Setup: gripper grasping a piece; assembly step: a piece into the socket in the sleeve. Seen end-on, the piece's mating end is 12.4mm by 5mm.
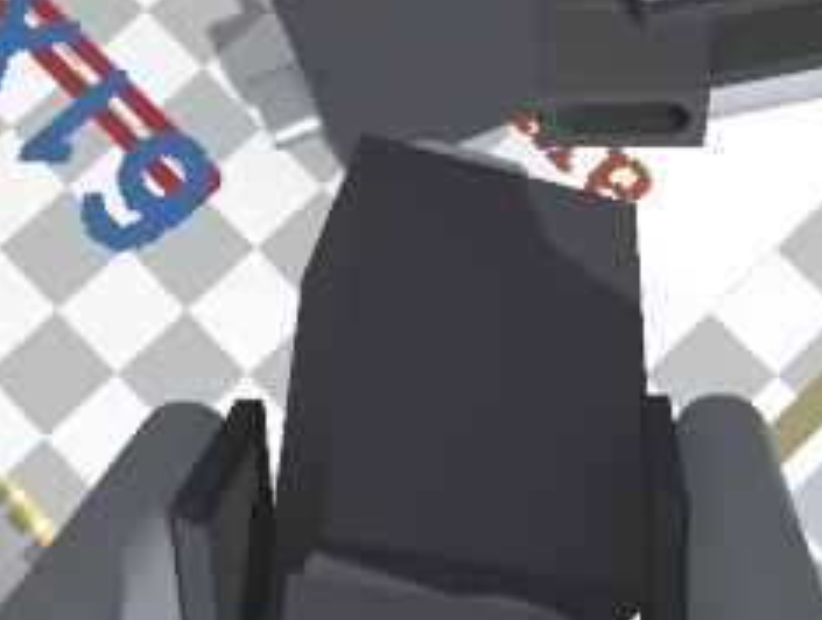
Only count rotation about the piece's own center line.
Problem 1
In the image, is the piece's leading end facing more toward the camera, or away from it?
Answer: away
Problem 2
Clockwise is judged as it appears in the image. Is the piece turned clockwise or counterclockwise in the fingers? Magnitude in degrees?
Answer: clockwise, 22°
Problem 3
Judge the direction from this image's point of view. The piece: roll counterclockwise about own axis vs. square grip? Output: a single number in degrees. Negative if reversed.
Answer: -22
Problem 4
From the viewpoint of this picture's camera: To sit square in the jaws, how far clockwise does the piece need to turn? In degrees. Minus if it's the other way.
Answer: -22
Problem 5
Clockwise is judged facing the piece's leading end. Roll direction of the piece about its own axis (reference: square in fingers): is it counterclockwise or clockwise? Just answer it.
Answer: counterclockwise
